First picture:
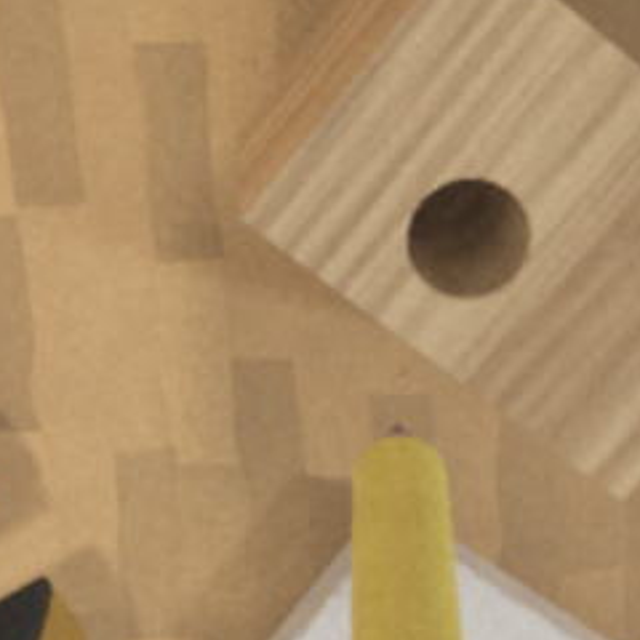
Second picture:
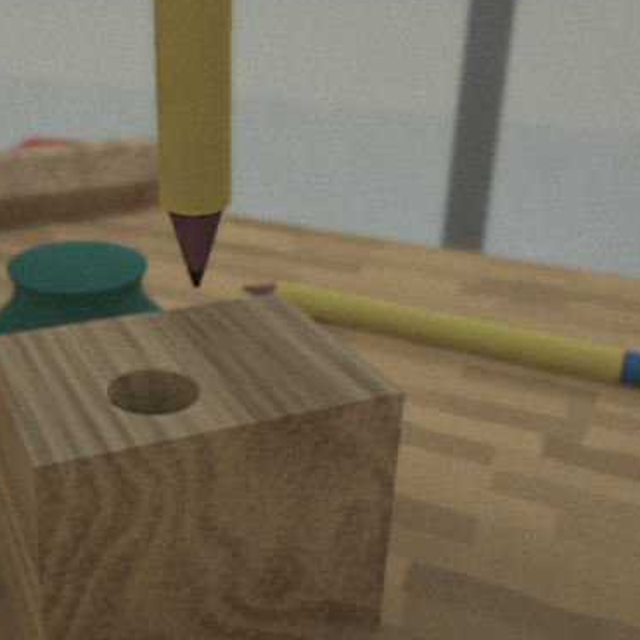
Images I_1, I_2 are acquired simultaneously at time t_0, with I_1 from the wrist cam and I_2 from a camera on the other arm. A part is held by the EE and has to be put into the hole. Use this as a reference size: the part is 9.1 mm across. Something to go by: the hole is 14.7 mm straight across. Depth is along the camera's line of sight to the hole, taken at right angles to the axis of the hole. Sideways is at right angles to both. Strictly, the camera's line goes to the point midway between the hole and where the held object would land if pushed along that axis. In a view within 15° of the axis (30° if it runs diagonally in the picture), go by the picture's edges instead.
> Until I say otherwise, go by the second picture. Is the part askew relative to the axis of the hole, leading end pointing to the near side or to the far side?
far side
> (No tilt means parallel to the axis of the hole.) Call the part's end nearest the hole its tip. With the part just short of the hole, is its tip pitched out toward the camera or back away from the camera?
Back away from the camera
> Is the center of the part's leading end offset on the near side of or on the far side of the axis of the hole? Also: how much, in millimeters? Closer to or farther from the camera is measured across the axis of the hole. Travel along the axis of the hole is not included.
16.2 mm to the near side
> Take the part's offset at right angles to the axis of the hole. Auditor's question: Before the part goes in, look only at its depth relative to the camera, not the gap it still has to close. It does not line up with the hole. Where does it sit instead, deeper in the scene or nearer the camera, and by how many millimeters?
Nearer the camera, 16.2 mm
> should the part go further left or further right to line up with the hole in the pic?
further left
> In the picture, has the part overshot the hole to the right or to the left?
It has overshot to the right.
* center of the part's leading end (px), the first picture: (397, 428)
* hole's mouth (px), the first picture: (468, 239)
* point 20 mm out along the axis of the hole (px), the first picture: (497, 291)
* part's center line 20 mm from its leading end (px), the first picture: (401, 513)
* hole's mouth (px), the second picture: (152, 389)
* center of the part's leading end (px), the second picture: (196, 286)
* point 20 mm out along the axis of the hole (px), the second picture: (152, 273)
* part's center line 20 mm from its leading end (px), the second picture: (194, 143)
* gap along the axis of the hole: 24.8 mm
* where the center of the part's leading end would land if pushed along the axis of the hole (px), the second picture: (193, 447)
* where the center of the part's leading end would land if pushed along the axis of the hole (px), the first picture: (374, 349)
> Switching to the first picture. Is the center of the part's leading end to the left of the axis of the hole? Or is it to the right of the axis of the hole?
left
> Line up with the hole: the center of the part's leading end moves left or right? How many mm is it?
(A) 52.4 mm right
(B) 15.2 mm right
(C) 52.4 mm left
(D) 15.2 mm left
B
